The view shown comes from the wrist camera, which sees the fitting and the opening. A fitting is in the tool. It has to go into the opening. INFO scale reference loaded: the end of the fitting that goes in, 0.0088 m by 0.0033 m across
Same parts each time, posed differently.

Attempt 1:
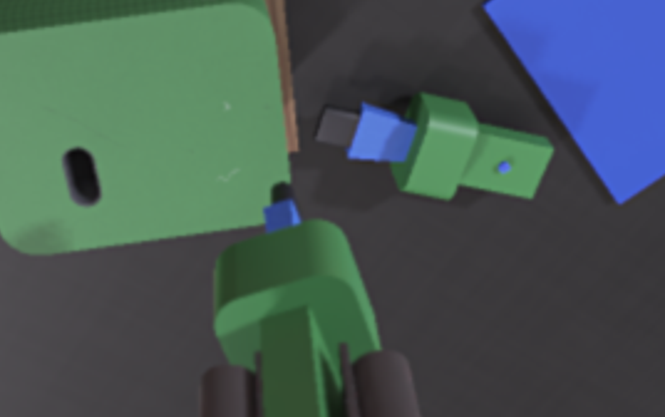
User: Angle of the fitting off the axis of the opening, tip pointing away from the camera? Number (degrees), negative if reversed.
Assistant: -1

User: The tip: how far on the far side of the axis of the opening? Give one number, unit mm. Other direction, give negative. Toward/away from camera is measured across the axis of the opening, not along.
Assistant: -7

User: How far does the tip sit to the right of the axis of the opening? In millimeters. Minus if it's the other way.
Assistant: 30

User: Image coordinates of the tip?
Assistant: (288, 206)

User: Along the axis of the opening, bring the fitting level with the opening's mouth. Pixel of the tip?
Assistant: (270, 128)

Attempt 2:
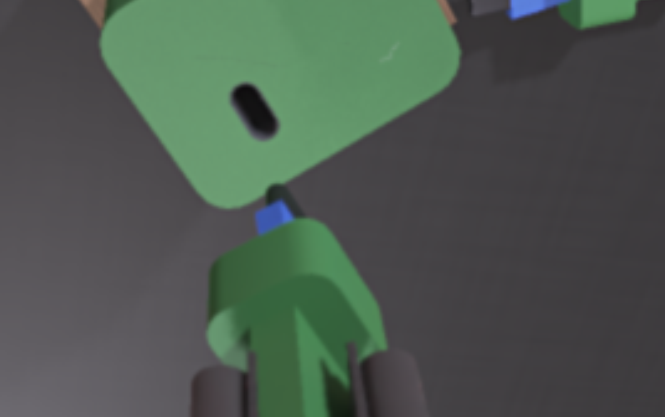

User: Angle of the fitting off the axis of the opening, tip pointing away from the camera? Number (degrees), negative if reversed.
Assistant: -4

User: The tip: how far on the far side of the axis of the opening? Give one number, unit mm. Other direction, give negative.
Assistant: 4

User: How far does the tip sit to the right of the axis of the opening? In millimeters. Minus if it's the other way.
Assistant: 1

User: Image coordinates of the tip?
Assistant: (286, 207)

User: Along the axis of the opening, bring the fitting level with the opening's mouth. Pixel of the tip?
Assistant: (267, 130)

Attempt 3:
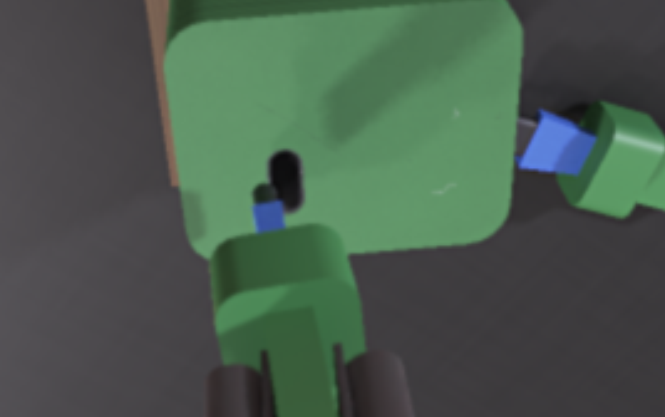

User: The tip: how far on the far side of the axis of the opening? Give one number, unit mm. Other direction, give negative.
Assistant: 0

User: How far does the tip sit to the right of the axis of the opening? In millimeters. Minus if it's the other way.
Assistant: -3

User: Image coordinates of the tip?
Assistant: (266, 208)

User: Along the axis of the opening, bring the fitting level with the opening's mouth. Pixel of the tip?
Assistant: (264, 182)

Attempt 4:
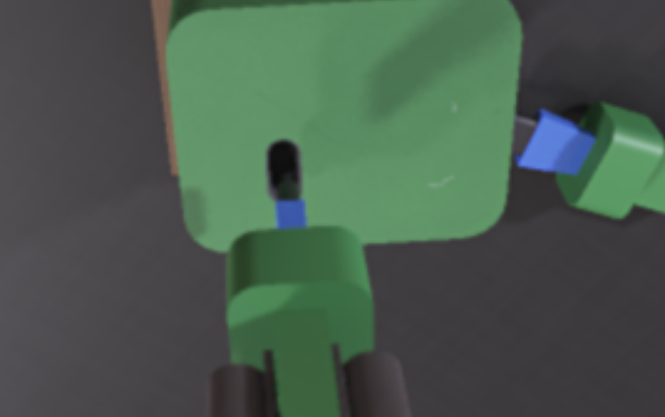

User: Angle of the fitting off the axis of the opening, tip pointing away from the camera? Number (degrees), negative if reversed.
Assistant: 0

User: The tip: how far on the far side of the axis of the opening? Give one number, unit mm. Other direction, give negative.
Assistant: 0

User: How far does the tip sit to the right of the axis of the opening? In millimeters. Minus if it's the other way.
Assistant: 0

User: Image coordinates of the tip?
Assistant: (288, 206)

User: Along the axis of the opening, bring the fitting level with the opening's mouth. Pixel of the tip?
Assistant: (285, 174)

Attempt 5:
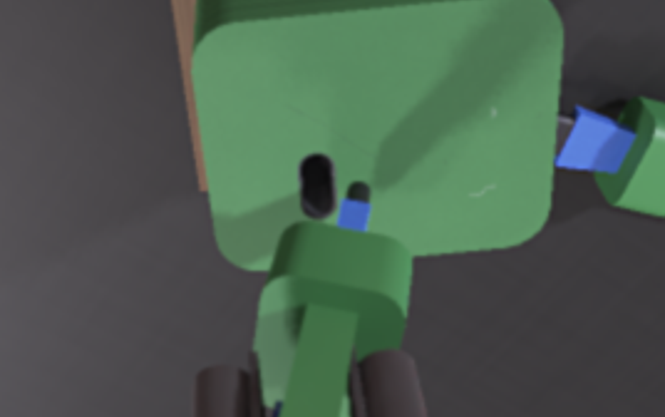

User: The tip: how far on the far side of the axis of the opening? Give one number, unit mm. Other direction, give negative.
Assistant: 2

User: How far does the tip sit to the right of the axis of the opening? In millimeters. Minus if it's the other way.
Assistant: 5

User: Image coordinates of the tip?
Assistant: (356, 206)

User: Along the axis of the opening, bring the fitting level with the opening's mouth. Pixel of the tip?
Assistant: (353, 194)

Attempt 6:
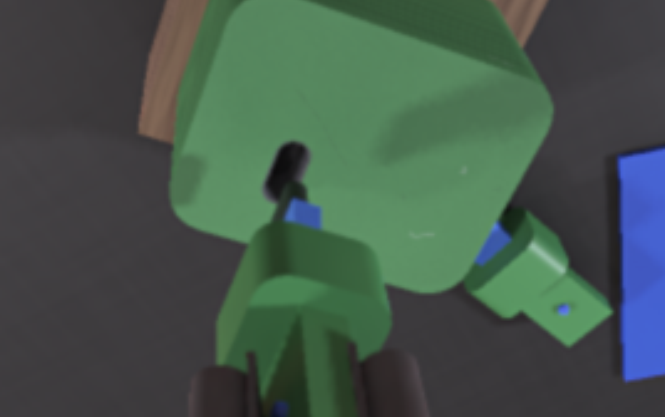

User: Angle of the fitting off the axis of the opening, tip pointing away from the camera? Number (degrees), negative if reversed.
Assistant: 0

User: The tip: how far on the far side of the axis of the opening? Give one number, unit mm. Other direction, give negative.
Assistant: 0

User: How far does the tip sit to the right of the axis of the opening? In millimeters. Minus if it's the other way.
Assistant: 0

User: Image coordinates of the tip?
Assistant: (288, 206)

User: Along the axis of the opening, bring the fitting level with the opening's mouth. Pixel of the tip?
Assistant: (285, 176)

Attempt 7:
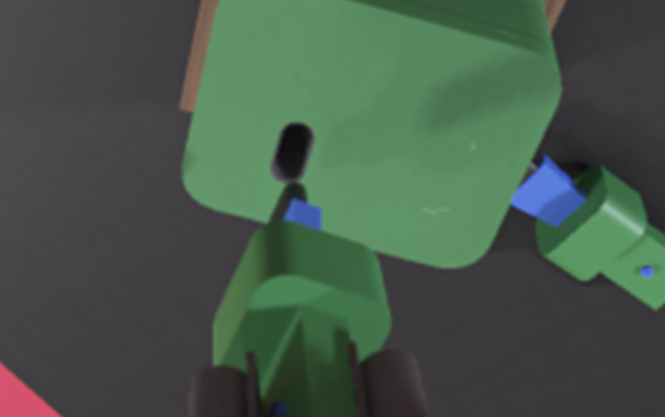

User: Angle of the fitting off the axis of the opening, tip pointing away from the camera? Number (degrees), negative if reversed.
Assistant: 5

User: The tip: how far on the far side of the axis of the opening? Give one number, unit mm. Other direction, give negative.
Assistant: 2

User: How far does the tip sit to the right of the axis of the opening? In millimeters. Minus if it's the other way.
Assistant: 0

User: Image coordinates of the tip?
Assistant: (286, 207)

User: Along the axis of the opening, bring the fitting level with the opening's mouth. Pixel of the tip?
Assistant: (293, 163)

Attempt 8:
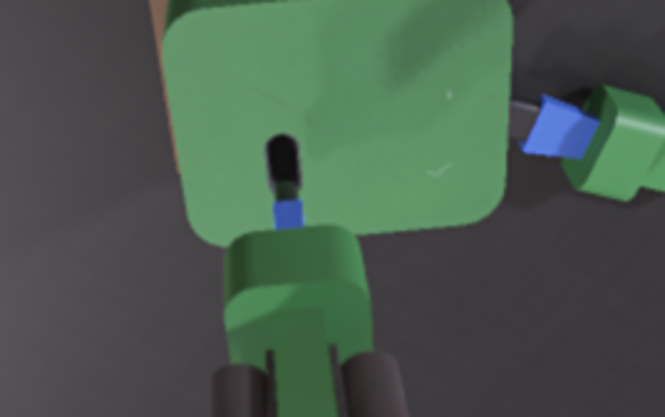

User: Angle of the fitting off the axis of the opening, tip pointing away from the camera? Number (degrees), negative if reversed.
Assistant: 0

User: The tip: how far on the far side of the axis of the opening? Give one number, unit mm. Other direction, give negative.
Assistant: 0

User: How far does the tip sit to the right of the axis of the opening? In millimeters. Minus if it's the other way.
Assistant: 0

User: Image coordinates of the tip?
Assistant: (287, 206)

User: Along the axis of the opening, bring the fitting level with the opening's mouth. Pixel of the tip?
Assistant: (283, 166)
